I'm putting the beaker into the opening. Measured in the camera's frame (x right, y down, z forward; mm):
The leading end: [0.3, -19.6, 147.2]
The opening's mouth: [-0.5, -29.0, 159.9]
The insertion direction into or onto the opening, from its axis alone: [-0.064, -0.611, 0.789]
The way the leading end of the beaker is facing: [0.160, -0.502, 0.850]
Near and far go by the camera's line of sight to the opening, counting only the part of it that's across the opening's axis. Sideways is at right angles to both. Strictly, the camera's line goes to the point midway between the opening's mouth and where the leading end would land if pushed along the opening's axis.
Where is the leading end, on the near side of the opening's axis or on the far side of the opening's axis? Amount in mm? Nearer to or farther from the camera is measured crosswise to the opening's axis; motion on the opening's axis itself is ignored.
near side, 0.3 mm

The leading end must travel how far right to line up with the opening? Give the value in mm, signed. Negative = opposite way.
0.2

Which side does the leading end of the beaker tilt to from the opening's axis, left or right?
right

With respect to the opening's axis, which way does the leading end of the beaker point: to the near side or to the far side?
far side
